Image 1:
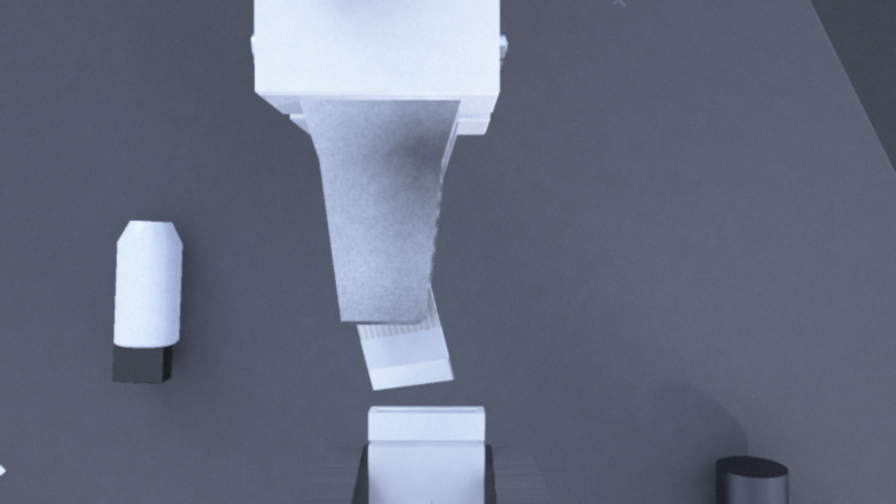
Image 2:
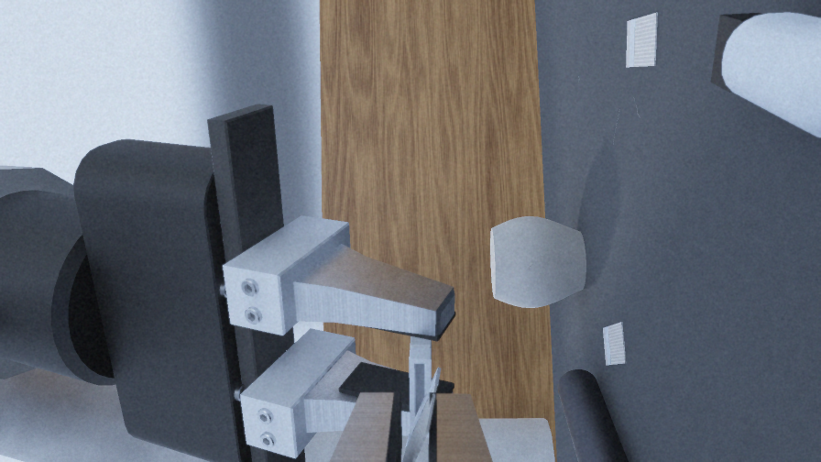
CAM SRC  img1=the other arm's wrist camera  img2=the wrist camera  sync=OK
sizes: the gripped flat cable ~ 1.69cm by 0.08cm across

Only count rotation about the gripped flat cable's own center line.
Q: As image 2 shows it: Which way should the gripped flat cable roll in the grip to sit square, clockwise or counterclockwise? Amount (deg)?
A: 23° counterclockwise
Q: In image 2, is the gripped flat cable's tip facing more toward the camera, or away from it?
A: away
